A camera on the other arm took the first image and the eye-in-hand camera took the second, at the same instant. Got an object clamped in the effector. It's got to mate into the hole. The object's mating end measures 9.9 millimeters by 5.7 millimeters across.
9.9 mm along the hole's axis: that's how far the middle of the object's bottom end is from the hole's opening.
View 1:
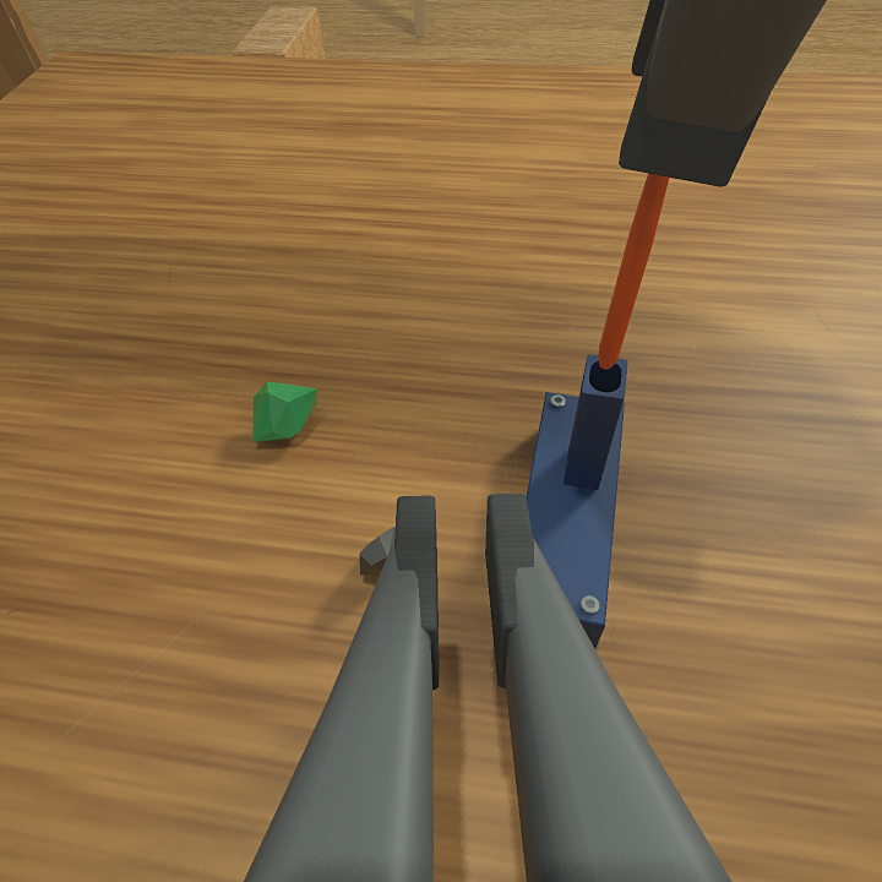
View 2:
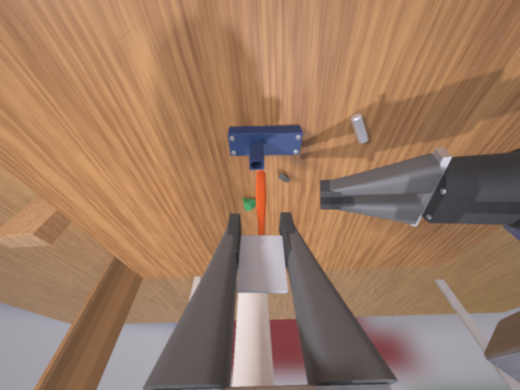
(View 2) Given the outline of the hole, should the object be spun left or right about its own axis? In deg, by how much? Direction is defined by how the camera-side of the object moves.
0°
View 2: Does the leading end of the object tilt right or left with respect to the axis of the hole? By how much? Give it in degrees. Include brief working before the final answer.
Leading end at x=260, y=171
50 mm back along its center line: x=261, y=203
If it were straight, that would be at x=262, y=205
The difference has a component of 1.4 px left
At about 1.13 px/mm, that's 1.4 / 1.13 = 1.2 mm
Its rear end leans asin(1.2 / 50) = 1° that way, so its leading end points right
=> Right, 1°
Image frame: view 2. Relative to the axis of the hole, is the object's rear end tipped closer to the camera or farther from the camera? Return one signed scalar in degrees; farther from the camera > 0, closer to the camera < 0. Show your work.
If it were straight, the object would be seen about 36° from end-on
It's seen about 34° from end-on
Its rear end leans 36 - 34 = 2° closer to the camera, so its leading end points farther from the camera
=> -2
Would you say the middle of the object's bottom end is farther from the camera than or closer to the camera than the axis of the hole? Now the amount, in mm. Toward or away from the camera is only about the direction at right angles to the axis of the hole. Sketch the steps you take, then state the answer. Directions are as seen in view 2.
View 2: leading end at x=260, y=171, hole at x=256, y=165
View 1: leading end at x=605, y=362, hole at x=605, y=375
Let g be the gap along the axis, d the offset away from view 2's camera, and s the offset to the right in view 2
s ≈ 4.1 mm
In view 2 it looks 6.7 mm out along the axis: 0.57 g + 0.82 d - 0.01 s = 6.7
In view 1 it looks 3.9 mm out along the axis: 0.7 g - 0.08 d - 0.71 s = 3.9
Solving: g = 9.9 mm, d = 1.3 mm
=> Farther, 1.3 mm
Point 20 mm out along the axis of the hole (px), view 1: x=617, y=327
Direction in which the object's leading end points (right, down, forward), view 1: [0.00, 0.63, 0.78]
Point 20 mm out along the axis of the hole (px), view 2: x=257, y=176
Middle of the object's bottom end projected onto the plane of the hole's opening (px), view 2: x=260, y=166
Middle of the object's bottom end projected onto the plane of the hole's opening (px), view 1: x=600, y=384
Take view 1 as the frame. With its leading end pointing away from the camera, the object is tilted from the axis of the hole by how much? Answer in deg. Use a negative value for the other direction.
-2
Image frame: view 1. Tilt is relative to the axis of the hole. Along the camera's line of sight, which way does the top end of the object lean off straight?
Away from the camera
